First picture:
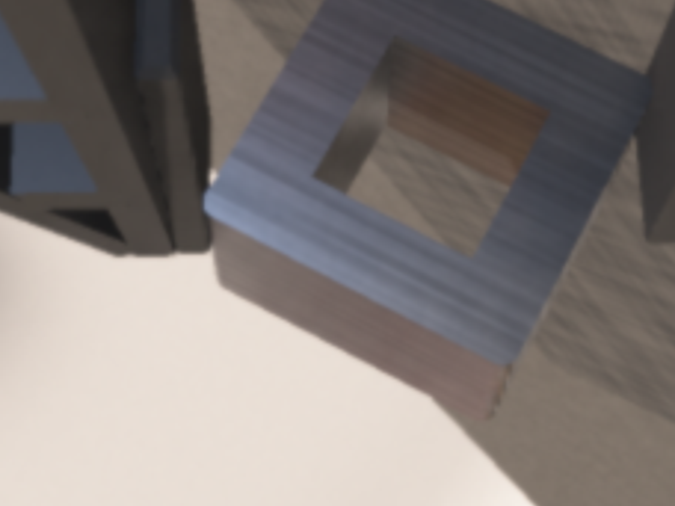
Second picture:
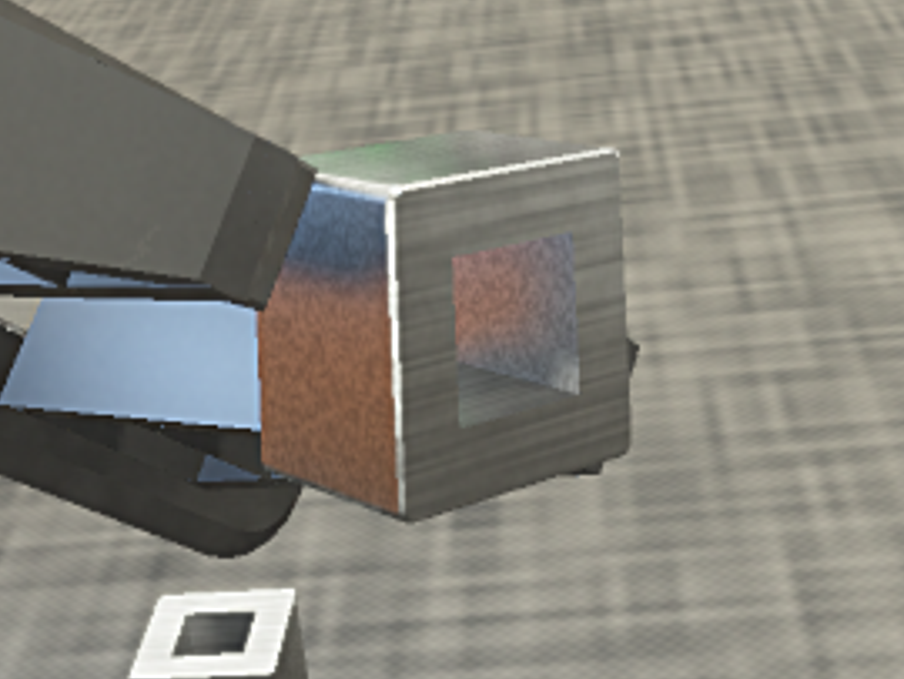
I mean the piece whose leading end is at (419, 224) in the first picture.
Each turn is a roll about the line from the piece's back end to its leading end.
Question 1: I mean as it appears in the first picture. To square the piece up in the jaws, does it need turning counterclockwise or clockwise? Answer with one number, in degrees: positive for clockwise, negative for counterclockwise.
-29.9
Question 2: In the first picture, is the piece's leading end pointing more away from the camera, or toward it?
Away
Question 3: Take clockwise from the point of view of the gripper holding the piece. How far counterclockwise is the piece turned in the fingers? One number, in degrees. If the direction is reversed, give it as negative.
-29.9
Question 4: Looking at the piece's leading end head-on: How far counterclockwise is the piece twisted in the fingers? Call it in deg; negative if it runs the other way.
29.9
